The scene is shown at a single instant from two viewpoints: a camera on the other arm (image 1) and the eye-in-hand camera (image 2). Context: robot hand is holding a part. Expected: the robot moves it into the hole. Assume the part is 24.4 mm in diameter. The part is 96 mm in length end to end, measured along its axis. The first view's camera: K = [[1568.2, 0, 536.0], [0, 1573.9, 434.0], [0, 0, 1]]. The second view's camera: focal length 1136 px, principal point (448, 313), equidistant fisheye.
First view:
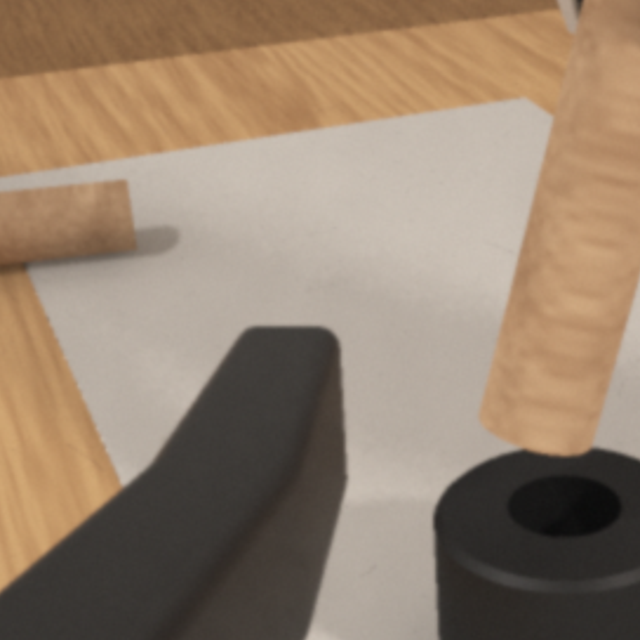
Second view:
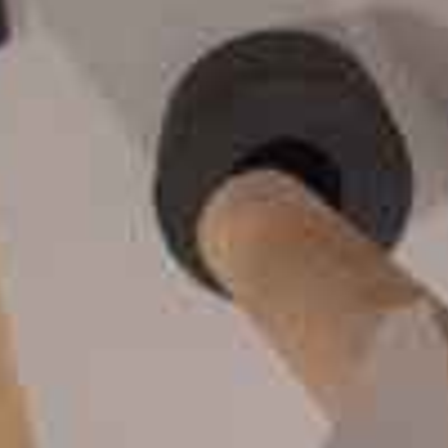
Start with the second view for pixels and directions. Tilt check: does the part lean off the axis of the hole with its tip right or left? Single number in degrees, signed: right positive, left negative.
-16.4
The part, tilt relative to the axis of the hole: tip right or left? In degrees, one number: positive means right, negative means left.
-16.4
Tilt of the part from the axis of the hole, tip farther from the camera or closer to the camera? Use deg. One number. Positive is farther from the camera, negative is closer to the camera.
1.0
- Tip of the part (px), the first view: (535, 428)
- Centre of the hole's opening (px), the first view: (564, 505)
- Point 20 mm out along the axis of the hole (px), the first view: (565, 424)
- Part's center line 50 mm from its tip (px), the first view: (597, 197)
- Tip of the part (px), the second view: (258, 230)
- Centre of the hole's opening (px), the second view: (286, 191)
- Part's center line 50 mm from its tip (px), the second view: (357, 331)
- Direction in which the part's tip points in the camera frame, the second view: [-0.45, -0.38, 0.80]
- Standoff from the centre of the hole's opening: 20 mm
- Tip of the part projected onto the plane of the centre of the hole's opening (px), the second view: (255, 193)
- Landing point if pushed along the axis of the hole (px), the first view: (536, 511)
